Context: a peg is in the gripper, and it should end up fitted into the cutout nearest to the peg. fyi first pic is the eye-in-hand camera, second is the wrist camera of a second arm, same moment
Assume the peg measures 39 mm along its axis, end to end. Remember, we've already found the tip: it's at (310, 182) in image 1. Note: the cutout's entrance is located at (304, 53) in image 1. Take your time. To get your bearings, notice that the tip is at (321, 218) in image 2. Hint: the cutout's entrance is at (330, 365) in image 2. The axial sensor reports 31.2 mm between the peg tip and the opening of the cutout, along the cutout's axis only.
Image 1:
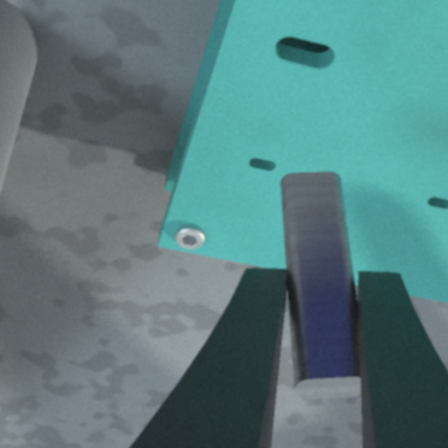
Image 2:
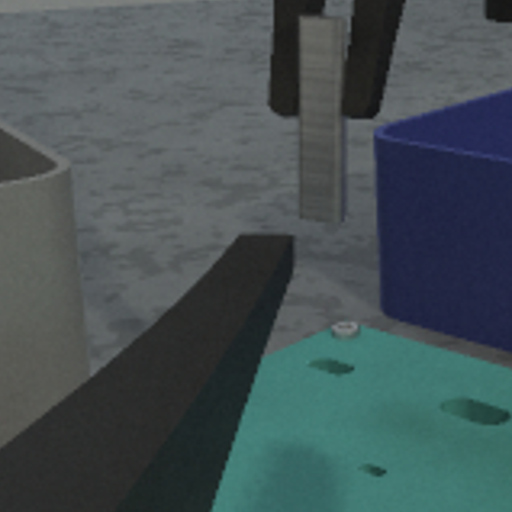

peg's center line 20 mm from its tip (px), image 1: (320, 277)
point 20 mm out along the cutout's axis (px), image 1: (306, 127)
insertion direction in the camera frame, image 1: [-0.04, -0.67, 0.74]
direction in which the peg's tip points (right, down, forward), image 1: [-0.09, -0.66, 0.74]
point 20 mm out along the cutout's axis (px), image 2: (326, 270)
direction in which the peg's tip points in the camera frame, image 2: [-0.04, 0.97, 0.23]
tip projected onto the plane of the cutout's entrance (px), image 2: (329, 369)
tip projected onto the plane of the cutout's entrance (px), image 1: (308, 61)
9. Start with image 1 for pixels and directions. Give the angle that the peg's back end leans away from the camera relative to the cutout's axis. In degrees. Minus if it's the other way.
-1
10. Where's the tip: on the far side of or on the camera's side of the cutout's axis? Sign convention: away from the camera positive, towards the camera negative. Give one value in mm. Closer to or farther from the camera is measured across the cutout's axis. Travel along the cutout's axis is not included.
1.7
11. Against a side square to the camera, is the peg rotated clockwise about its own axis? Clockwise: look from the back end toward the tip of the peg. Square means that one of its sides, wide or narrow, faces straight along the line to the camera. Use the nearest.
yes
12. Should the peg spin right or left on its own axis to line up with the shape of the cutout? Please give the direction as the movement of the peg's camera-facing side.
right
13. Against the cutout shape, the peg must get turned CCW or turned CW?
CW
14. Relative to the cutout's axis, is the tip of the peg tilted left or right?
left
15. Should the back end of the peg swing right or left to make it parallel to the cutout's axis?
left
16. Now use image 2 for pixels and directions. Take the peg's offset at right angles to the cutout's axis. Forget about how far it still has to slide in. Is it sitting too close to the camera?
Yes
